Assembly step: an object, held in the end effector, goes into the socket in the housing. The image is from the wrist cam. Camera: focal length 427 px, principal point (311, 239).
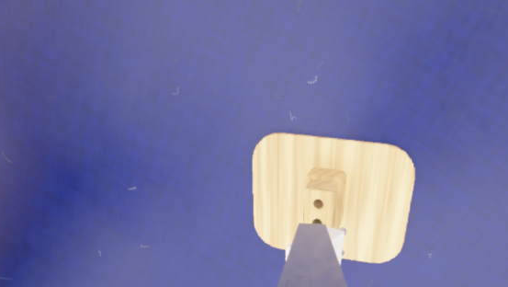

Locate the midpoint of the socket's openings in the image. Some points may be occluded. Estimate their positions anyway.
(317, 214)

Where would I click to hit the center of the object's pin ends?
(341, 241)

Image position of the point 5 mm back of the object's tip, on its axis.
(335, 246)

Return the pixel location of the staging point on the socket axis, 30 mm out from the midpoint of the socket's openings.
(298, 254)

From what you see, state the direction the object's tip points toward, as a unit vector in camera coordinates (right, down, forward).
[0.47, -0.32, 0.82]

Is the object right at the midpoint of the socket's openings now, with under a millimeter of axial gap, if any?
no

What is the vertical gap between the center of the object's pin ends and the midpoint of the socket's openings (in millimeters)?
12.8 mm

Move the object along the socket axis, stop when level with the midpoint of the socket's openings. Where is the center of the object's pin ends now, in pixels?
(346, 225)

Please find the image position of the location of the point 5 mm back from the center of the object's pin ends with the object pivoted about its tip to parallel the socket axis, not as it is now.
(339, 248)

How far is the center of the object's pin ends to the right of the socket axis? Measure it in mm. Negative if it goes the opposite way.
11.8

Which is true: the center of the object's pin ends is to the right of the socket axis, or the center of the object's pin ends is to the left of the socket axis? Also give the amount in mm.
right, 11.8 mm

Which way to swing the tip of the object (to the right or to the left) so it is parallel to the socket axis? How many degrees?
left, 17°

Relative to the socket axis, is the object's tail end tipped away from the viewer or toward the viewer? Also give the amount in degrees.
toward, 1°
